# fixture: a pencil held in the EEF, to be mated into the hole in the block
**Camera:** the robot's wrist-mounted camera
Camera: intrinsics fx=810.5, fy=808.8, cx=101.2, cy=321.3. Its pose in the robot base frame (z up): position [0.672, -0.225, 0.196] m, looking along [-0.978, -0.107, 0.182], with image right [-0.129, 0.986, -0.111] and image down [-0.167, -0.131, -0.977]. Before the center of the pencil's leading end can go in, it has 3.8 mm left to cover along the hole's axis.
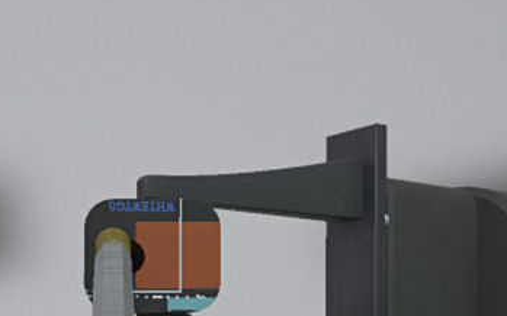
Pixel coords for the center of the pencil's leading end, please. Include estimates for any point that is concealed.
(112, 242)
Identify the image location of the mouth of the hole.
(127, 256)
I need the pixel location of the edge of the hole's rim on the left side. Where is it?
(109, 256)
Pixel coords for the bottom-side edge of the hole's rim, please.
(127, 274)
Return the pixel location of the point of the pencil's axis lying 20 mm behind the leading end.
(113, 270)
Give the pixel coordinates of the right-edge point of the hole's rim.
(145, 256)
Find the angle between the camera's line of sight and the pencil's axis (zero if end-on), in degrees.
19
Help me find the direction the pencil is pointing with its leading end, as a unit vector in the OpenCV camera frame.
[0.01, -0.42, 0.91]
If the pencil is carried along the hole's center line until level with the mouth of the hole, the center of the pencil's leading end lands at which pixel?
(112, 244)
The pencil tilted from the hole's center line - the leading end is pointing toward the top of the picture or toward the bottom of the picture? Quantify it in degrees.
25 degrees up
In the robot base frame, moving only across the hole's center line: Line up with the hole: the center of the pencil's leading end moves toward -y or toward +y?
+y
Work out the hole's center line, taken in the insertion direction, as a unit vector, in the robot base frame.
[-0.98, -0.10, 0.17]
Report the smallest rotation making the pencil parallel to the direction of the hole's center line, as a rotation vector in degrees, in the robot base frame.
[3, -25, 3]
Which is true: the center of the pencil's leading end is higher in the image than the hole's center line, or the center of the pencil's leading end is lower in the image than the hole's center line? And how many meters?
0.003 m higher
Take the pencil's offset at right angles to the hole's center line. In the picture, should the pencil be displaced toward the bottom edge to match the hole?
Yes
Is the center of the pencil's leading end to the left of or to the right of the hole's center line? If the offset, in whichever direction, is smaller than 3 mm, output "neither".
left
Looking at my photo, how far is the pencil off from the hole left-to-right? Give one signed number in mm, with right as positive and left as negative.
-4 mm
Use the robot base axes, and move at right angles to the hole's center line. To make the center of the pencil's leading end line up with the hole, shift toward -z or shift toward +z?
-z
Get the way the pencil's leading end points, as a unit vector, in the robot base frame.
[-0.82, -0.03, 0.57]
